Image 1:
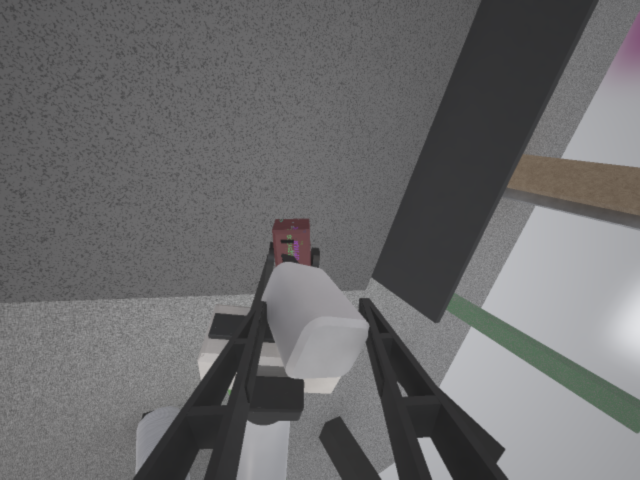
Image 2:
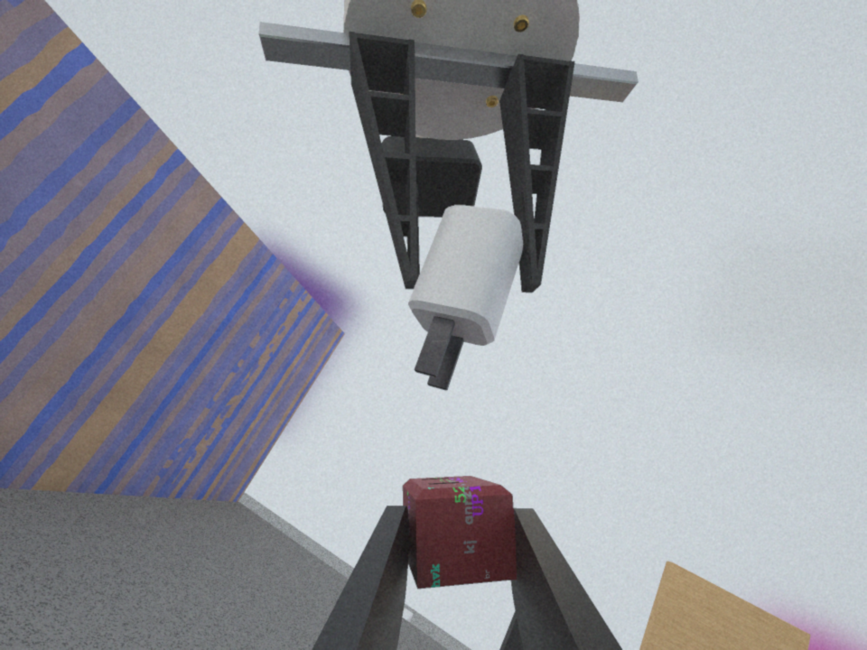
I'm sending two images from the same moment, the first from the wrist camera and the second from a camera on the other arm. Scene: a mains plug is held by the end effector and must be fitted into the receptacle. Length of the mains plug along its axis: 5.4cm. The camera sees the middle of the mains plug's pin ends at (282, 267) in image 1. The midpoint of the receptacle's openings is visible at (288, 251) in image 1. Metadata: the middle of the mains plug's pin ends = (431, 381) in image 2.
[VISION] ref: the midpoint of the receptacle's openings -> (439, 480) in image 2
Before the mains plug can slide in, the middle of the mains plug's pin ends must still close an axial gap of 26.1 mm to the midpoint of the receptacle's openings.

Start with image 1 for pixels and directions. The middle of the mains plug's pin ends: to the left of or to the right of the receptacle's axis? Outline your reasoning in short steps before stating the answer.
Tip at (282, 267), receptacle at (288, 251)
Gap along the axis ≈ 26.1 mm
Pushed straight in, it lands at (286, 242)
Its miss has a component of 2.8 px left
Scale that way ≈ 1.77 px/mm
Offset = 2.8 / 1.77 = 1.6 mm
So: left

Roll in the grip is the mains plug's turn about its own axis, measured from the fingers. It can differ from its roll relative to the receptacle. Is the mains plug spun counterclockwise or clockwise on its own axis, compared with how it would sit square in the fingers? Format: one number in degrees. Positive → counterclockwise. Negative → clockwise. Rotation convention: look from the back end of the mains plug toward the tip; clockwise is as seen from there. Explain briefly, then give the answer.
Across its tip, its midline runs from (277, 280) to (287, 254)
Square in the fingers, that would run from (283, 280) to (281, 254)
So it's rolled about 26° clockwise
So: -26

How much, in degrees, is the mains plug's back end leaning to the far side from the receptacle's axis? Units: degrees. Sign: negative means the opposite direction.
-5

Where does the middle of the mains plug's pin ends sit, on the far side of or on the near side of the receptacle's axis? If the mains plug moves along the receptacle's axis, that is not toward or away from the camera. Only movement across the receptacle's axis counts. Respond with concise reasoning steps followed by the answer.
Image 1: tip at (282, 267), receptacle at (288, 251)
Image 2: tip at (431, 381), receptacle at (439, 480)
Let g be the gap along the axis, d the offset away from image 1's camera, and s the offset to the right in image 1
s ≈ -1.6 mm
In image 1 it looks 7.9 mm out along the axis: 0.49 g + 0.87 d + 0.01 s = 7.9
In image 2 it looks 26.5 mm out along the axis: 1.0 g - 0.09 d = 26.5
Solving: g = 26.0 mm, d = -5.5 mm
So: near side

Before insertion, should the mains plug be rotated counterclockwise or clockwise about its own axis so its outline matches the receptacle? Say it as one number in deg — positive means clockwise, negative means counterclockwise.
-26

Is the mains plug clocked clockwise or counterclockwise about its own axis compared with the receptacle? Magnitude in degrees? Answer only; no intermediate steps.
26° clockwise
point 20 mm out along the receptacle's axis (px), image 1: (285, 270)
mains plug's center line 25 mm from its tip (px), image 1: (300, 298)
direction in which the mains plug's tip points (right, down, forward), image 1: [-0.40, -0.38, 0.83]
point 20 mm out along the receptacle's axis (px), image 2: (436, 401)
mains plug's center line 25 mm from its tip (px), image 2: (458, 304)
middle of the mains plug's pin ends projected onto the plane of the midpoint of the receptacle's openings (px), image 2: (434, 479)

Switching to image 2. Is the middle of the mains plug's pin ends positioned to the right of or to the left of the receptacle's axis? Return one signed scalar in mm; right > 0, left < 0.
-1.4

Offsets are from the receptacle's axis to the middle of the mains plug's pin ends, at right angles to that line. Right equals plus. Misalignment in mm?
-1.4 mm
